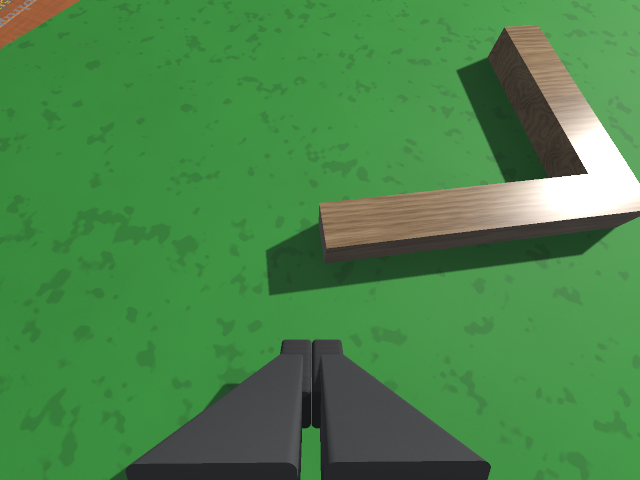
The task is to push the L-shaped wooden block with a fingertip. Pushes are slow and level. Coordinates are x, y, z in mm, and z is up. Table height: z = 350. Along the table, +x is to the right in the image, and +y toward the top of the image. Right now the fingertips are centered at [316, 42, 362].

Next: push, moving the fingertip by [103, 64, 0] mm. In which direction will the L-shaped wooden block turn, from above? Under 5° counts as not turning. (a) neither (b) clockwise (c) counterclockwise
a

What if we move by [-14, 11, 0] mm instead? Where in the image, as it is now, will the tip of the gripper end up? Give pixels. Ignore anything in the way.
[271, 322]
